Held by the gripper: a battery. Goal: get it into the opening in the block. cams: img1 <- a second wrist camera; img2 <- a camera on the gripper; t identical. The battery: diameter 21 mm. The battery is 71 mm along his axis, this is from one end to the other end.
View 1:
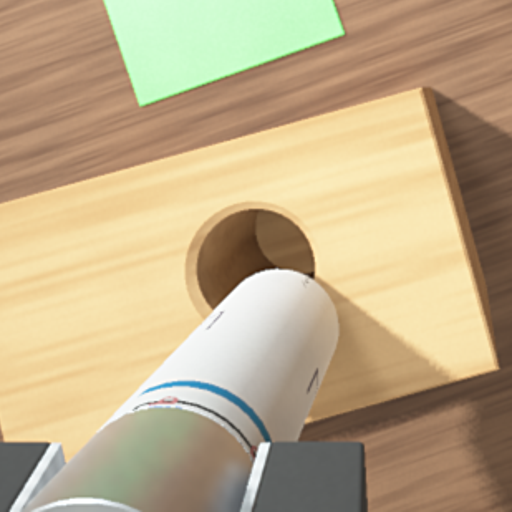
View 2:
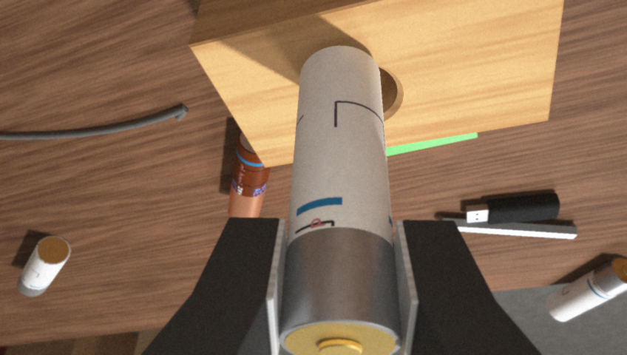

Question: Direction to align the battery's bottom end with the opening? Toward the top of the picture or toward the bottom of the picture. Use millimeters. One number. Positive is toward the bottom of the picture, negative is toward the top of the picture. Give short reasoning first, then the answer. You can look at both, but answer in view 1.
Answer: Tip at (280, 328), opening at (253, 270)
Gap along the axis ≈ 2.5 mm
Pushed straight in, it lands at (283, 323)
Its miss has a component of 52.9 px toward the bottom of the picture
Scale that way ≈ 5.58 px/mm
Offset = 52.9 / 5.58 = 9.5 mm
Final answer: -9.5

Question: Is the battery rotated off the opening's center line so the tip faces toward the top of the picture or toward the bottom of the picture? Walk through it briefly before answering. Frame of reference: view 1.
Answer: Tip at (280, 328)
50 mm back along its center line: (173, 489)
If it were straight, that would be at (173, 475)
The difference has a component of 14.7 px toward the bottom of the picture
At about 9.23 px/mm, that's 14.7 / 9.23 = 1.6 mm
Its back end leans asin(1.6 / 50) = 2° that way, so its tip points toward the top of the picture
Final answer: Up

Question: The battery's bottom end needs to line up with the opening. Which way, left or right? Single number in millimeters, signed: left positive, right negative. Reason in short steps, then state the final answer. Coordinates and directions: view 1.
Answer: Tip at (280, 328), opening at (253, 270)
Gap along the axis ≈ 2.5 mm
Pushed straight in, it lands at (283, 323)
Its miss has a component of 30.1 px right
Scale that way ≈ 5.53 px/mm
Offset = 30.1 / 5.53 = 5.4 mm
Final answer: +5.4
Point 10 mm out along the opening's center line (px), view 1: (237, 285)
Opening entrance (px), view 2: (358, 97)
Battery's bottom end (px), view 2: (339, 78)
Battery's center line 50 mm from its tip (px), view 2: (340, 243)
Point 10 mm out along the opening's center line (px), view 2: (359, 124)
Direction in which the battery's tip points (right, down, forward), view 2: [0.03, -0.78, 0.62]
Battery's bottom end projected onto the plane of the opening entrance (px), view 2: (339, 71)
